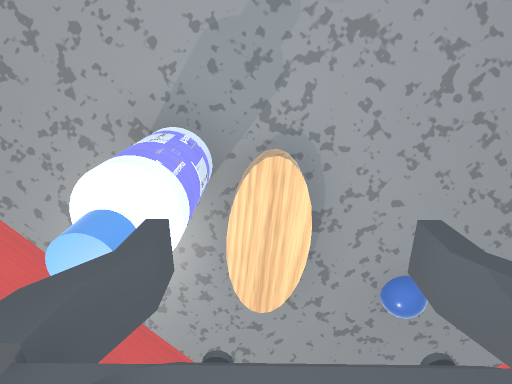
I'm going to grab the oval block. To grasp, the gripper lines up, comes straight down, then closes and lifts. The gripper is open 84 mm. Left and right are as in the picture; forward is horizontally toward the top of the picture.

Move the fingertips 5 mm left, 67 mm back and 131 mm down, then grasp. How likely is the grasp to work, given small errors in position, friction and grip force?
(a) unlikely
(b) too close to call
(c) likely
c

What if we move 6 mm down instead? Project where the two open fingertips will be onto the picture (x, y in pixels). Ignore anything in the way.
(175, 238) and (405, 239)

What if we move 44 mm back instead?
(181, 341) and (393, 344)

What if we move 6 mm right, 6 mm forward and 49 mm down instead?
(209, 183) and (382, 184)

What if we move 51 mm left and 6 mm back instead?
(33, 258) and (265, 259)
